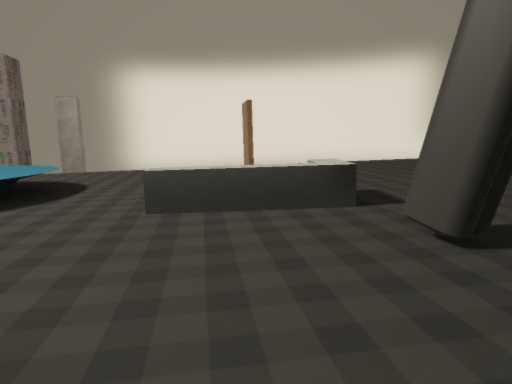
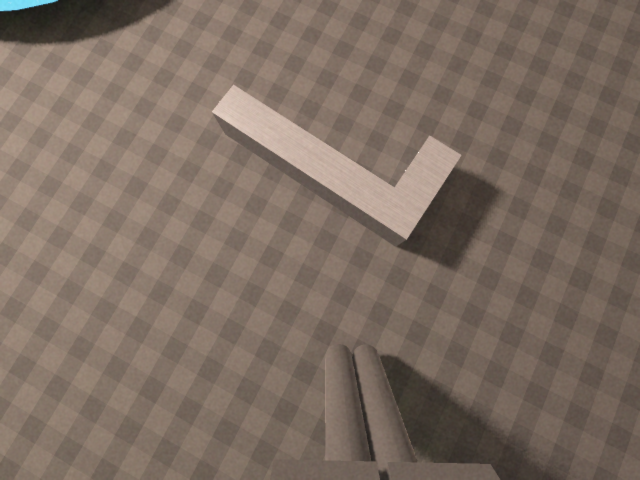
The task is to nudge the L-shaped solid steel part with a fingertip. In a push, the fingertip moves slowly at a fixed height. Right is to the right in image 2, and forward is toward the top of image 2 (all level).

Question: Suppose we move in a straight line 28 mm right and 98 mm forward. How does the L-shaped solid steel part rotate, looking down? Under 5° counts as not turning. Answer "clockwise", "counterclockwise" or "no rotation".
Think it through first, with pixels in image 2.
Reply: The push goes from (351, 366) to (408, 143).
In image 2, it goes mostly up.
The center of mass is at (339, 170). Projected to the push's height, it's at (338, 174).
The push's line passes right of the center of mass.
Pushing up, right of the center of mass, turns it counterclockwise.
Answer: counterclockwise
